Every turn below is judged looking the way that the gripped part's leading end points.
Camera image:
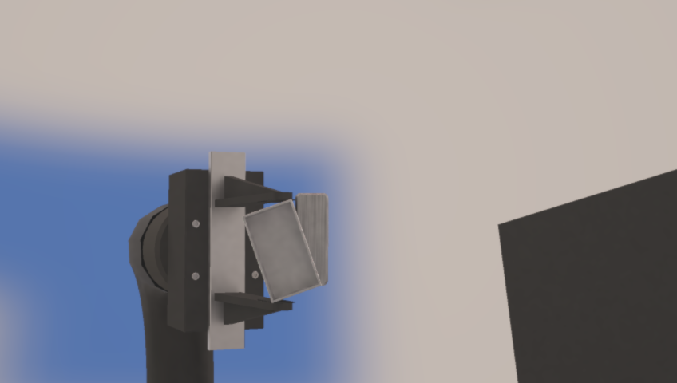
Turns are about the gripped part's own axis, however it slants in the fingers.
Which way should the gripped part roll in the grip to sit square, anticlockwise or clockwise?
anticlockwise
